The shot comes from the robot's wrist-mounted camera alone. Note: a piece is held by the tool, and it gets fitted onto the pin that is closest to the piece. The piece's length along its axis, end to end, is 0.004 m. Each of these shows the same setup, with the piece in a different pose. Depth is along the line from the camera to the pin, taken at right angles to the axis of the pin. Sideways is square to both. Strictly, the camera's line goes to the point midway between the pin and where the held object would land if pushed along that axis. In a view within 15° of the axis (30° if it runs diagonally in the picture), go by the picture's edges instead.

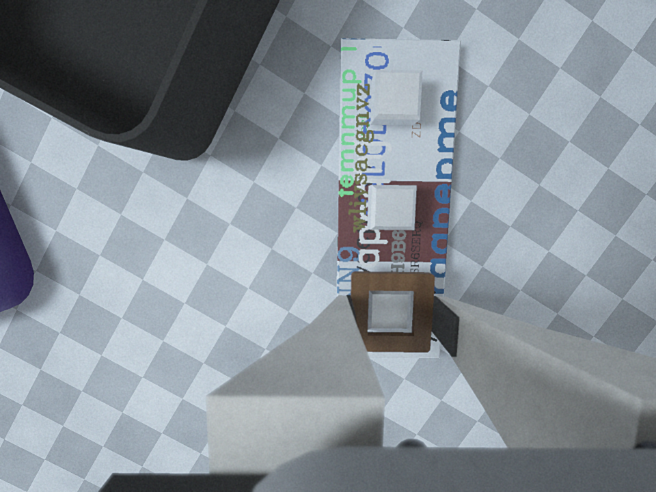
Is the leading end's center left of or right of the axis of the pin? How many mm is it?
right, 0.3 mm

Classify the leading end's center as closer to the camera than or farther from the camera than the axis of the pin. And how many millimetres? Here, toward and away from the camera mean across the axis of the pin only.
closer, 0.5 mm

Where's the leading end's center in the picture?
[389, 310]

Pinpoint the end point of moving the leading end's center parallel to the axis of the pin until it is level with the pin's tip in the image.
[389, 310]

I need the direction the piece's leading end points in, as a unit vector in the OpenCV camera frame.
[0.00, -0.15, 0.99]

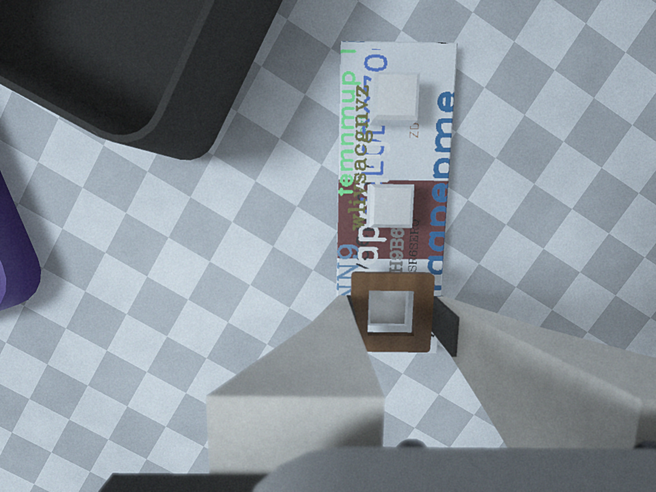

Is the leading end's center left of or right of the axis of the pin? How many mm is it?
0.0 mm

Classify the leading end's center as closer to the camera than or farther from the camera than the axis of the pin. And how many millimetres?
0.0 mm

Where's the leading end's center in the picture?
[389, 310]

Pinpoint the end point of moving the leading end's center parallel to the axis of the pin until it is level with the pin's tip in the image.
[388, 307]

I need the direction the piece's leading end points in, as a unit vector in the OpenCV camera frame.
[-0.01, -0.15, 0.99]
